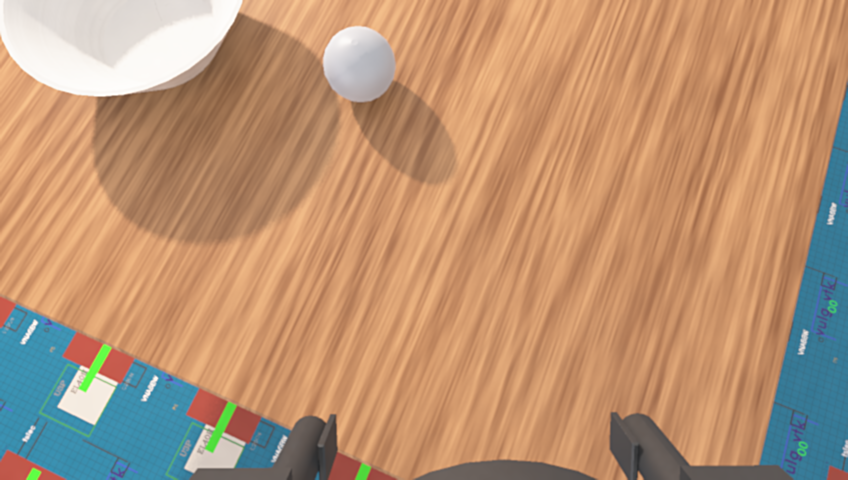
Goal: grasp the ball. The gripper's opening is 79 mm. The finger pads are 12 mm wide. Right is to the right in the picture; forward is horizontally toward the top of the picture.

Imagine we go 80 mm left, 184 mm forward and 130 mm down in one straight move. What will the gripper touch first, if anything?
Nothing
